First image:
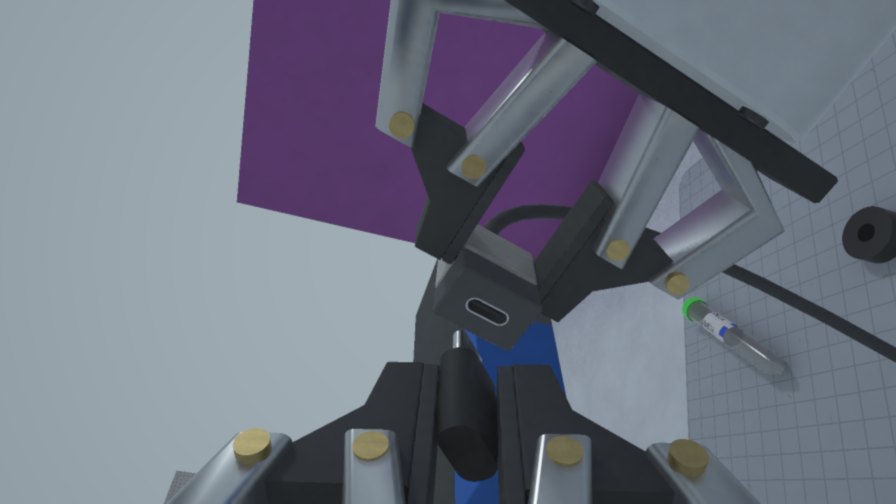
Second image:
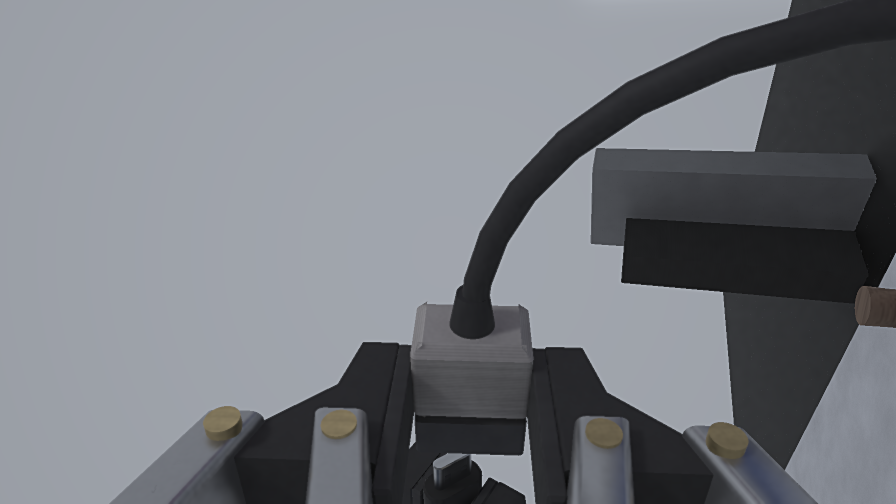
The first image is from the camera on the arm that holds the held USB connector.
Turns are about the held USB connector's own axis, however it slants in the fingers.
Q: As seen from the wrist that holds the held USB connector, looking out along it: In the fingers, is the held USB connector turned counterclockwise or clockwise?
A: Counterclockwise
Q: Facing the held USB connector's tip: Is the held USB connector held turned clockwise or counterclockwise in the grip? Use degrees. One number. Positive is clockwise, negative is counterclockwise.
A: 26
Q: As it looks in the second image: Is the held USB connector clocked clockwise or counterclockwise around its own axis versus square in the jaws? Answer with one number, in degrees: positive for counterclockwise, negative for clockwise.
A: -26
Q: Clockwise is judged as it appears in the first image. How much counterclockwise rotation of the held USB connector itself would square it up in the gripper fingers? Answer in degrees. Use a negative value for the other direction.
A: -26
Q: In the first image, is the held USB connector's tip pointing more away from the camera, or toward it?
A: Away
